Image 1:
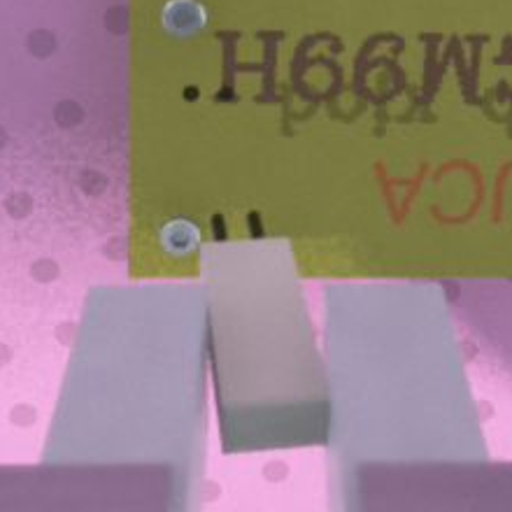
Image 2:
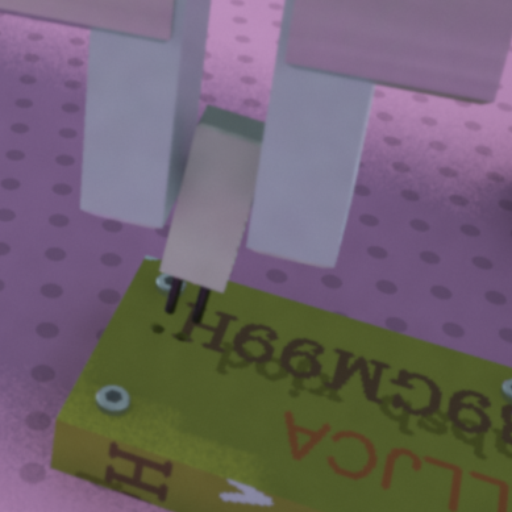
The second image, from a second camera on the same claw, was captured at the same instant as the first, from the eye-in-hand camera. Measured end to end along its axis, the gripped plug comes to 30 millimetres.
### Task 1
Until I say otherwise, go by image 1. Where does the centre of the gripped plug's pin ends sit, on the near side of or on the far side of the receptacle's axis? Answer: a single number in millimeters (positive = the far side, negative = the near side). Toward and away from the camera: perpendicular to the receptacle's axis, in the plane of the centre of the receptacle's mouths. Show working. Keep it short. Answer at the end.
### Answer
Image 1: tip at (235, 218), receptacle at (208, 94)
Image 2: tip at (183, 315), receptacle at (170, 331)
Let g be the gap along the axis, d the offset away from image 1's camera, and s the offset to the right in image 1
s ≈ 2.2 mm
In image 1 it looks 12.0 mm out along the axis: 0.38 g + 0.92 d - 0.02 s = 12.0
In image 2 it looks 2.3 mm out along the axis: 0.74 g - 0.66 d - 0.08 s = 2.3
Solving: g = 11.0 mm, d = 8.6 mm
So: 8.6
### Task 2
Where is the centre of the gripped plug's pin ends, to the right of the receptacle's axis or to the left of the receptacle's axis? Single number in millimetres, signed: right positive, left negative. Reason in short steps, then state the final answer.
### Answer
Tip at (235, 218), receptacle at (208, 94)
Gap along the axis ≈ 10.9 mm
Pushed straight in, it lands at (232, 168)
Its miss has a component of 20.9 px right
Scale that way ≈ 9.54 px/mm
Offset = 20.9 / 9.54 = 2.2 mm
So: 2.2
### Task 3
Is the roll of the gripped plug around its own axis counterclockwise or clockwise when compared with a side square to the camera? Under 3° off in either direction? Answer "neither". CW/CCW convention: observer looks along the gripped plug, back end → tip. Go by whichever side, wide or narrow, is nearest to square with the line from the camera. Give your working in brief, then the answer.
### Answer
Across its tip, its midline runs from (210, 219) to (260, 216)
Square to the camera, that would run from (211, 223) to (259, 212)
So it's rolled about 10° clockwise
So: Clockwise
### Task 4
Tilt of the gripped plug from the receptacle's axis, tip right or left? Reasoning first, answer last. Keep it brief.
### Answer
Tip at (235, 218)
20 mm back along its center line: (260, 346)
If it were straight, that would be at (243, 339)
The difference has a component of 17.1 px right
At about 12.41 px/mm, that's 17.1 / 12.41 = 1.4 mm
Its back end leans asin(1.4 / 20) = 4° that way, so its tip points left
So: Left
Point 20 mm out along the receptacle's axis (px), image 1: (210, 183)
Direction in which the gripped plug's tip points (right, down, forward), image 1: [-0.14, -0.30, 0.94]
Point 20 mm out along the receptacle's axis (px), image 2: (191, 214)
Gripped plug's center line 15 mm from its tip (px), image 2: (208, 224)
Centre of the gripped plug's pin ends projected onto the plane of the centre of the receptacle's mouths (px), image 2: (171, 377)
